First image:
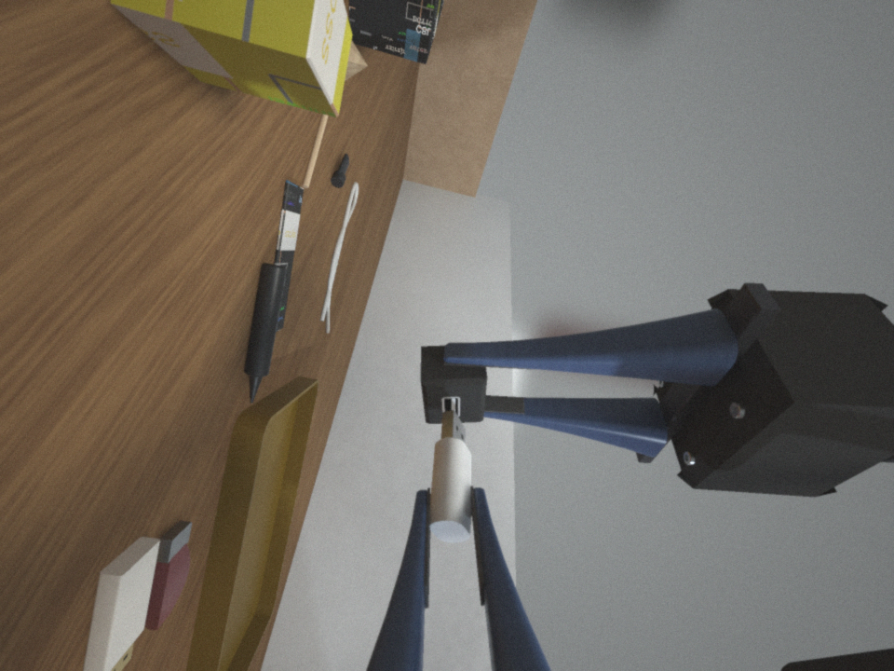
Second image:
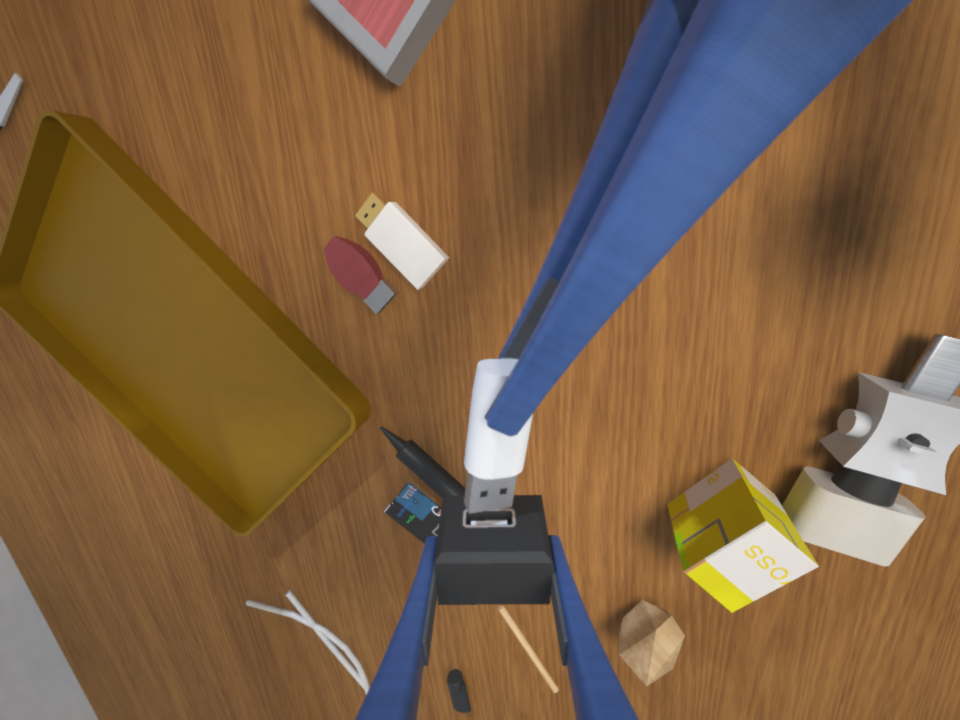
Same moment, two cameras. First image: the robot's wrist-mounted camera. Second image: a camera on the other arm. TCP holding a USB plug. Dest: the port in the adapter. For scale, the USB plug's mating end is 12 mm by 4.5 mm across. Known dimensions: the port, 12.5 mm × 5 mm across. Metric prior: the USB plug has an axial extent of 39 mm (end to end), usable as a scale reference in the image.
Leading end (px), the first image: (454, 420)
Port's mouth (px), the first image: (451, 407)
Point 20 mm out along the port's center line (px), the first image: (453, 459)
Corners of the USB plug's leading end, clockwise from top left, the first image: (442, 411), (454, 409), (465, 429), (454, 431)
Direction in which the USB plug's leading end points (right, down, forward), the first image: [0.04, -0.65, 0.76]
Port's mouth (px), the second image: (489, 517)
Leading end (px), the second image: (487, 504)
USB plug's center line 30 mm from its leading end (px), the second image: (503, 402)
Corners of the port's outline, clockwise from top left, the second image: (466, 511), (511, 510), (513, 524), (465, 525)
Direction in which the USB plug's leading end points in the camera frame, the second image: [-0.11, 0.93, 0.36]
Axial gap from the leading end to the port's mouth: 5.4 mm
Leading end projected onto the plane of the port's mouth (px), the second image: (488, 520)
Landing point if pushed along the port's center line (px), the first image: (453, 407)

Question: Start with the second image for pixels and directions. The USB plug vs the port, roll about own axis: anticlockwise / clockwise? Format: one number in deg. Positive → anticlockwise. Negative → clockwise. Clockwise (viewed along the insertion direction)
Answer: 20

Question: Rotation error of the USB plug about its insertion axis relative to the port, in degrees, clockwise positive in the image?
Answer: -20

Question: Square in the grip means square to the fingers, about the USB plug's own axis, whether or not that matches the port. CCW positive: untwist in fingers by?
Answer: -20°

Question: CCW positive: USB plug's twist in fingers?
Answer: +20°

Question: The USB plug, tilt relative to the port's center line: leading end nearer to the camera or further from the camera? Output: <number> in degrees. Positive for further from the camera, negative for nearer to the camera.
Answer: -4

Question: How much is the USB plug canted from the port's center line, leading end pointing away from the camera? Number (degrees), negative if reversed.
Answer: -4

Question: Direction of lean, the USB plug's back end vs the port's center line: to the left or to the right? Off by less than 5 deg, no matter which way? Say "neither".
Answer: Right

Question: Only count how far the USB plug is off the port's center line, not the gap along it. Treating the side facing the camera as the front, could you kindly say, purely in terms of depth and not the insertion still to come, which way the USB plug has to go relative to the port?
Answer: Toward the back

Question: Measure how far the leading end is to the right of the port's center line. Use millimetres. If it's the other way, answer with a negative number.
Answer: -0.2
